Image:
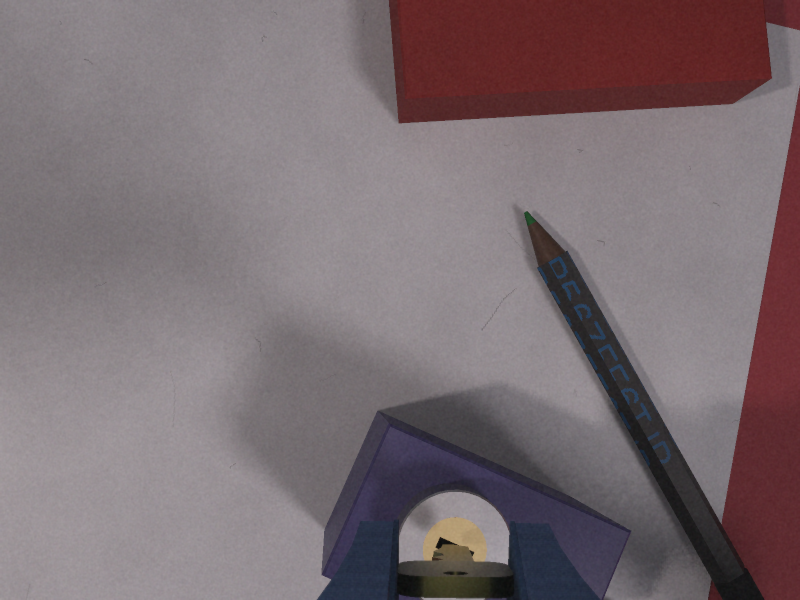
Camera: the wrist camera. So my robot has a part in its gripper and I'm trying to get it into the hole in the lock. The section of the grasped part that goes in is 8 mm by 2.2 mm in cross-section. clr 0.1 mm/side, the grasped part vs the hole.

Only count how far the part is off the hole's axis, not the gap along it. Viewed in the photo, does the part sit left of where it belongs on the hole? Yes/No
Yes

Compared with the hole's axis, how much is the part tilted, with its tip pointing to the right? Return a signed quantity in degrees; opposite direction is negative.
6

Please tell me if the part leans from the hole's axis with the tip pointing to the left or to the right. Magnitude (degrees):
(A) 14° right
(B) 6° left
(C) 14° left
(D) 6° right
D

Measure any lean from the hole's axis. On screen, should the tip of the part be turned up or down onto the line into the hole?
up

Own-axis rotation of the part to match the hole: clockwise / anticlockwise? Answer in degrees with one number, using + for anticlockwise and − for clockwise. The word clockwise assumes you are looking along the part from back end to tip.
-23

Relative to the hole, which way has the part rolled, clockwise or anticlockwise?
anticlockwise

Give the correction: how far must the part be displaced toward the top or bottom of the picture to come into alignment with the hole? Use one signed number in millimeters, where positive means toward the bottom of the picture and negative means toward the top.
+1 mm
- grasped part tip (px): (448, 550)
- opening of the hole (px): (454, 549)
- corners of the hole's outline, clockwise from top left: (439, 536), (474, 552), (469, 562), (435, 547)
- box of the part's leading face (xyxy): [442, 544, 453, 555]
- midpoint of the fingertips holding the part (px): (453, 560)
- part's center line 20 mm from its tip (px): (451, 563)
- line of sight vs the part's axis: 7°
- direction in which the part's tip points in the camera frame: [0.02, 0.15, 0.99]

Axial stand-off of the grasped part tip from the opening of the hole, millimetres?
Unclear from nearly end-on: roughly 0 to 11 mm. A look from the side would help.
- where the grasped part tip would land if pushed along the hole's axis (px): (443, 543)
